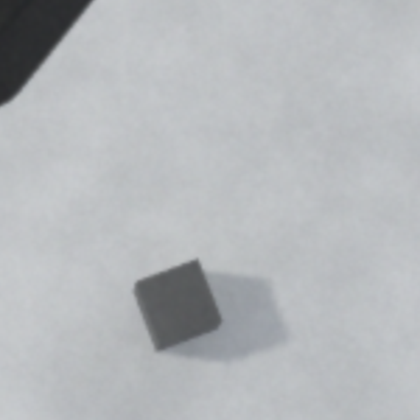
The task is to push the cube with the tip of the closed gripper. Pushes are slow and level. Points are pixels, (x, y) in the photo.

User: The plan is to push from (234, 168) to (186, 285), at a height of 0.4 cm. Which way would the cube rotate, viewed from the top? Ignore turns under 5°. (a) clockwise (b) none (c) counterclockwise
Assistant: b
